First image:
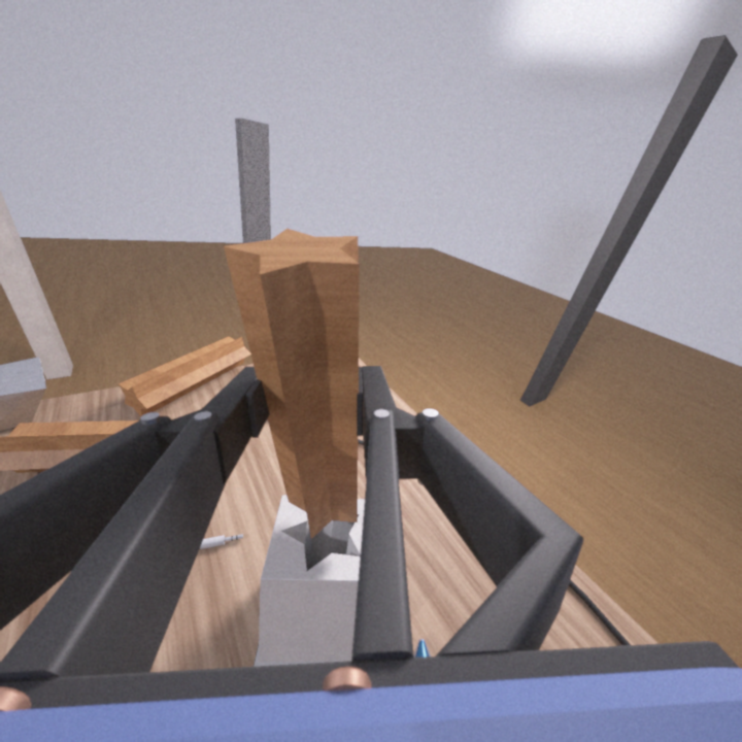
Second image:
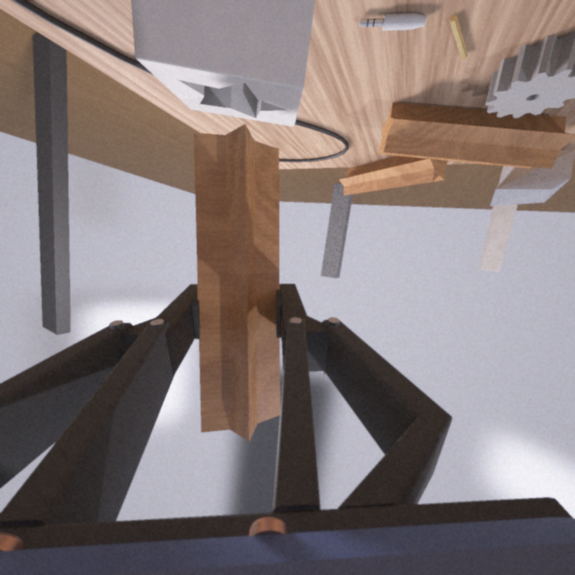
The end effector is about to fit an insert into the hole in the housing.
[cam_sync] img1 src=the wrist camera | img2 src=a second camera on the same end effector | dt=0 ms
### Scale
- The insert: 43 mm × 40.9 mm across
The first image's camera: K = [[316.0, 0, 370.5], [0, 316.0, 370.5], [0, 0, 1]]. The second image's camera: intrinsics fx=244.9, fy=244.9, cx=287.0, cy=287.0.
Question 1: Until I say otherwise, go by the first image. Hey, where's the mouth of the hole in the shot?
(325, 532)

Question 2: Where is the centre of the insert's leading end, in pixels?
(326, 501)

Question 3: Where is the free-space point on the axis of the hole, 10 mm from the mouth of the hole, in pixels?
(326, 519)

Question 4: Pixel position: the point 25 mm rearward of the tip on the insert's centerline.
(323, 477)

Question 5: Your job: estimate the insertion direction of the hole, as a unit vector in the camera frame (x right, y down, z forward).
[-0.13, 0.93, 0.34]

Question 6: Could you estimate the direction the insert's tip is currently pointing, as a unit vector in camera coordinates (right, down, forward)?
[-0.03, 0.78, 0.62]

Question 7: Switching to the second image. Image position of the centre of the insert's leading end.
(236, 147)

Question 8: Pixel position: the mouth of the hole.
(234, 101)

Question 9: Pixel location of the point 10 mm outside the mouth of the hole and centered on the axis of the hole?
(233, 125)

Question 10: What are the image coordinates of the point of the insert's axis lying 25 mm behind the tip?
(237, 195)

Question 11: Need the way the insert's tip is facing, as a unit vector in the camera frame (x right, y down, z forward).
[0.00, -1.00, -0.06]

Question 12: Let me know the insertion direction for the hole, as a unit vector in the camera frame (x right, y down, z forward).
[0.14, -0.92, -0.36]

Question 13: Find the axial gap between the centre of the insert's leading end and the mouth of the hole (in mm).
18.8 mm

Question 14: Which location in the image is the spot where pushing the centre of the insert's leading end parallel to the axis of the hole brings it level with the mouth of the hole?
(239, 105)

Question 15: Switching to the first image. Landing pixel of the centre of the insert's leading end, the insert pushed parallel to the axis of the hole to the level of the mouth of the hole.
(323, 525)

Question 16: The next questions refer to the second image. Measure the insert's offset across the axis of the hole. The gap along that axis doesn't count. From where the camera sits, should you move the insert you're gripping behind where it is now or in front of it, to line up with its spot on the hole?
In front

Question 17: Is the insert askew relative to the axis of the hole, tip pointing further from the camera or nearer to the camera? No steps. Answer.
Further

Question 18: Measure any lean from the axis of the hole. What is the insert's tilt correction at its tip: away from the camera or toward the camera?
The tip needs 19° toward the camera.

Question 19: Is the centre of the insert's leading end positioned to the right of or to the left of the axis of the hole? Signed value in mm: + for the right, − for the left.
+2.1

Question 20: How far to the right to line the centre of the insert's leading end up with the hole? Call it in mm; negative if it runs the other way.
-2.1

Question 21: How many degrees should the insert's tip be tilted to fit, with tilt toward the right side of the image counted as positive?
4°

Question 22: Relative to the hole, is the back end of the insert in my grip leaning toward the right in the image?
Yes
